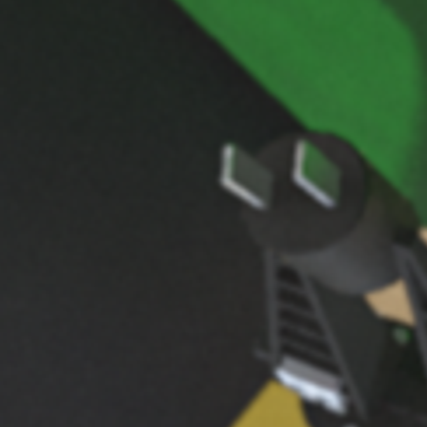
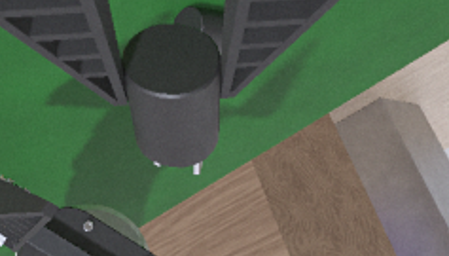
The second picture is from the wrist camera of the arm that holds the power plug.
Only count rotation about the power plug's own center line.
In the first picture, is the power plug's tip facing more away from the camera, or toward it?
toward
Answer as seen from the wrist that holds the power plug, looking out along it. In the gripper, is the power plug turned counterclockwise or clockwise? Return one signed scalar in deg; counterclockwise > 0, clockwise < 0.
-19
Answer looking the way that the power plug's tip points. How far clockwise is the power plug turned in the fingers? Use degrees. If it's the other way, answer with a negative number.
19
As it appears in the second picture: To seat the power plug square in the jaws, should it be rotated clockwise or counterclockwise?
counterclockwise
